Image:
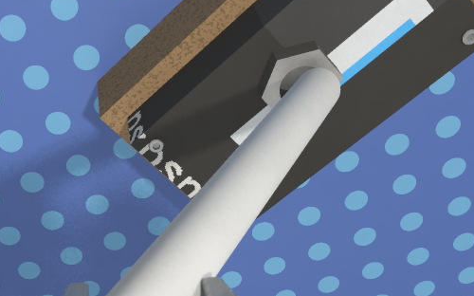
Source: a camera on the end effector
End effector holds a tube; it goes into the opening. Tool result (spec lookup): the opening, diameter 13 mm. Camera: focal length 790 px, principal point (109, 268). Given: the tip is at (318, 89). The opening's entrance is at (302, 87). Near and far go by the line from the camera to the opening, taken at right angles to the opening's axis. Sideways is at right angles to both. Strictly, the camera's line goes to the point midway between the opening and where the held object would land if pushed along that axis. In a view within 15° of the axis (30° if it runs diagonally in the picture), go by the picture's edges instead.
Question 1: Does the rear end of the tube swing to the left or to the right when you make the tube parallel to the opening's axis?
right

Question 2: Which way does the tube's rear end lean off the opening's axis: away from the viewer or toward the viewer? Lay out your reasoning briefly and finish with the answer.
Tip at (318, 89)
50 mm back along its center line: (270, 149)
If it were straight, that would be at (372, 183)
The difference has a component of 63.9 px toward the viewer
At about 3.6 px/mm, that's 63.9 / 3.6 = 17.8 mm
Its rear end leans asin(17.8 / 50) = 21° that way, so its tip points away from the viewer
Answer: toward

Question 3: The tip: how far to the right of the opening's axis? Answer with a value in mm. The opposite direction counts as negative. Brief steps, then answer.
Tip at (318, 89), opening at (302, 87)
Gap along the axis ≈ 5.2 mm
Pushed straight in, it lands at (313, 81)
Its miss has a component of 13.1 px to the right
Scale that way ≈ 3.7 px/mm
Offset = 13.1 / 3.7 = 3.5 mm
Answer: 3.5
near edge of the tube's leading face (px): (310, 69)
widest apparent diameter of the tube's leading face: 44 px
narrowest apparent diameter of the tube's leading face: 42 px
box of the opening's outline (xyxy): [279, 66, 324, 108]
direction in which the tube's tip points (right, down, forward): [0.42, -0.45, 0.78]
